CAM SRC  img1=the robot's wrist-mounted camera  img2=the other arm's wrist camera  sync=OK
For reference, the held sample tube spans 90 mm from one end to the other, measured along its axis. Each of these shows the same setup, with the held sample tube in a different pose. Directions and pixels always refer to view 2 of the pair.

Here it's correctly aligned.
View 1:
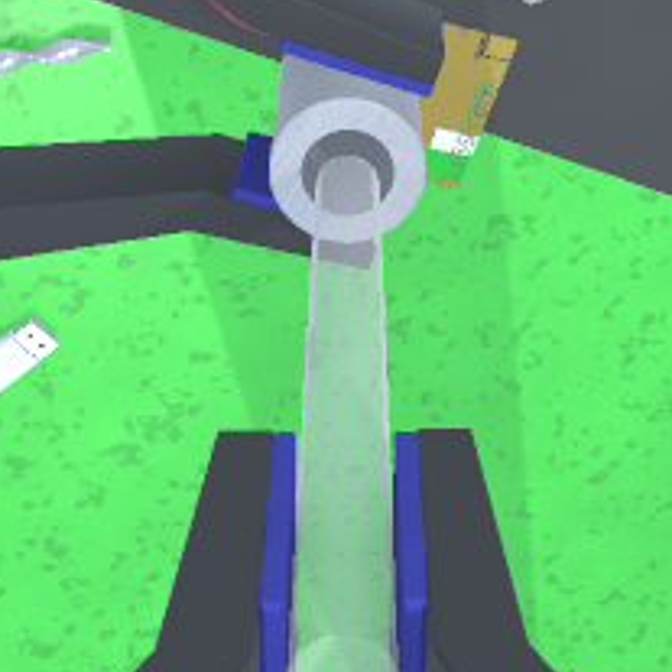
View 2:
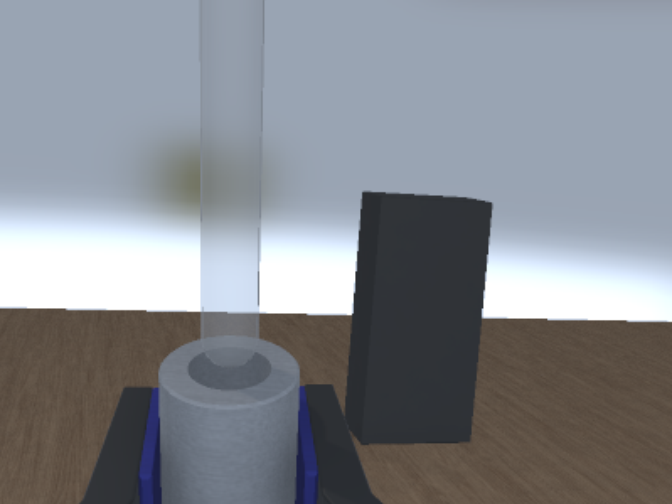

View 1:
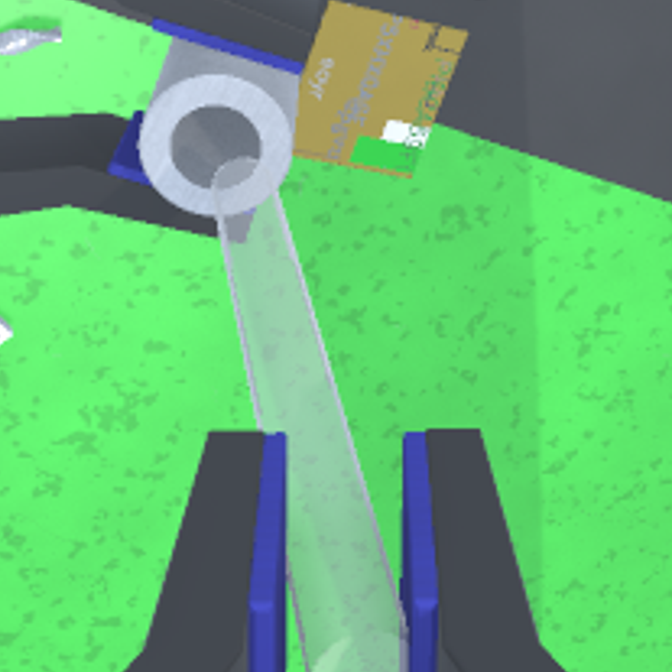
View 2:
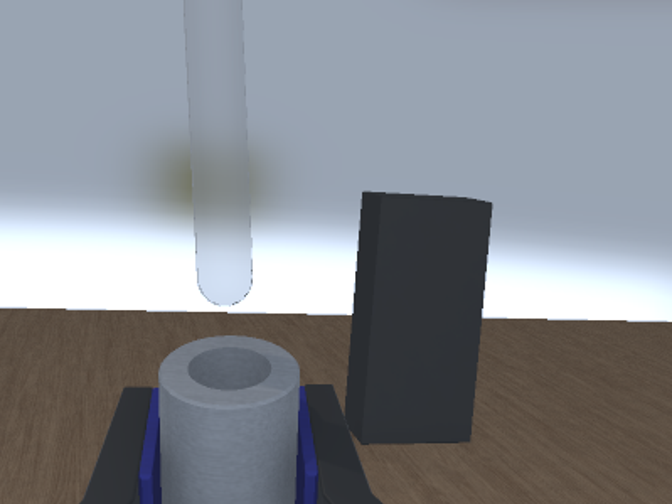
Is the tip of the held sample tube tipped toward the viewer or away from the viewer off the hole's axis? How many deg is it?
Toward, 9°
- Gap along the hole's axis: 8 mm

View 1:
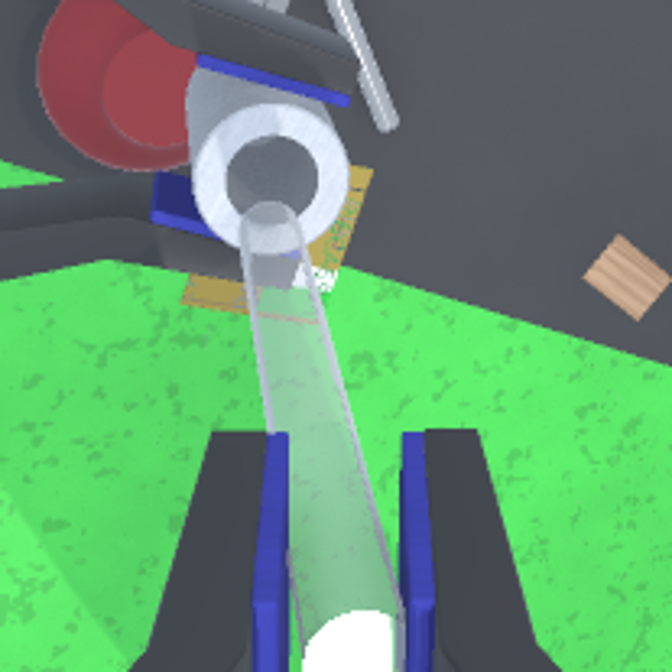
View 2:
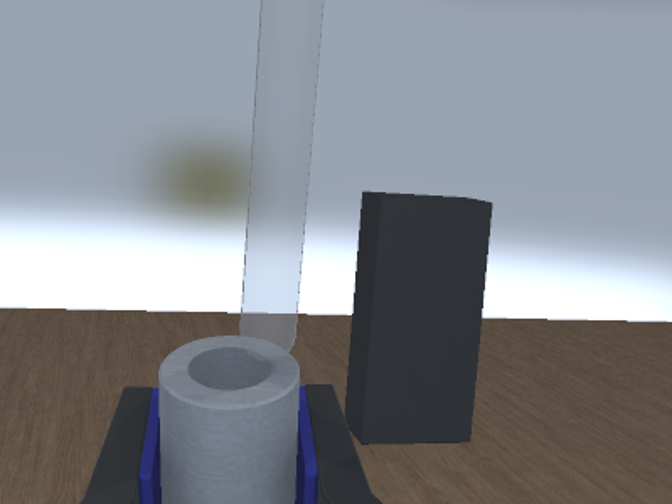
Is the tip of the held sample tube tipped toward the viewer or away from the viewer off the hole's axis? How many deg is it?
Toward, 1°
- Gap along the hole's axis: 1 mm
